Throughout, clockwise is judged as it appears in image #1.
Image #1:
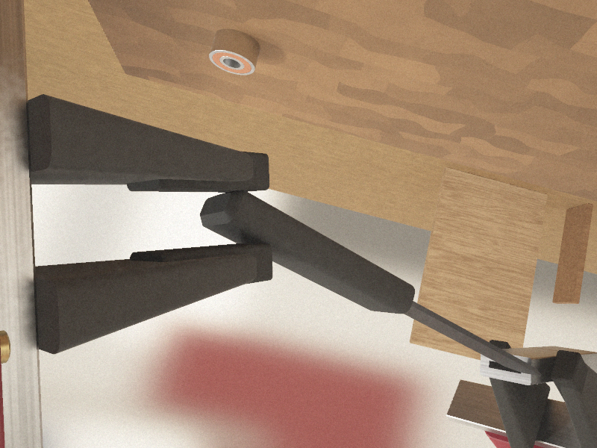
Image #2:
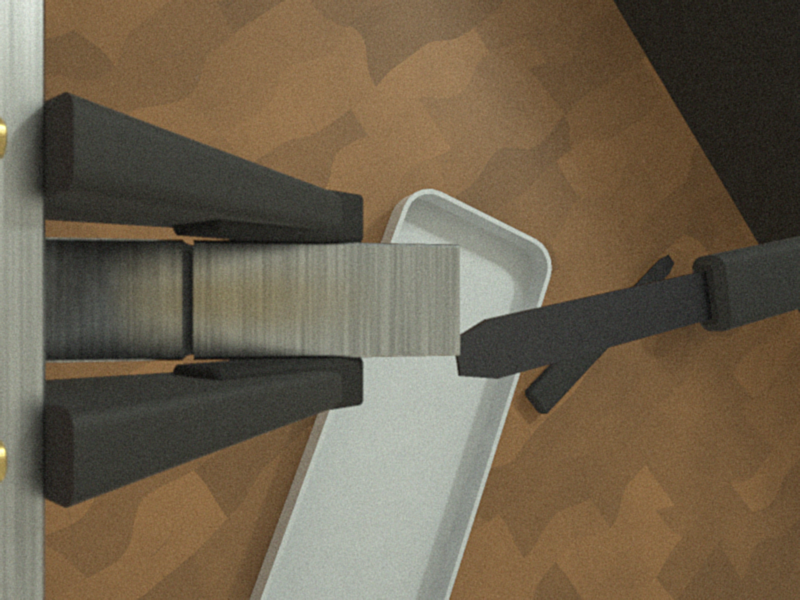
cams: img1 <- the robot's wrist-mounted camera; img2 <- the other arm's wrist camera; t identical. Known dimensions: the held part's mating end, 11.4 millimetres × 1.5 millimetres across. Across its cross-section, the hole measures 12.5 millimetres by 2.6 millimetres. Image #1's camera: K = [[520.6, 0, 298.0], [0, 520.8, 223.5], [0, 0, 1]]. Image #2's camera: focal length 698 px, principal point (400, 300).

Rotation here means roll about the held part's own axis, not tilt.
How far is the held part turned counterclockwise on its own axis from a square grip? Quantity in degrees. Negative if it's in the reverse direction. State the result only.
4
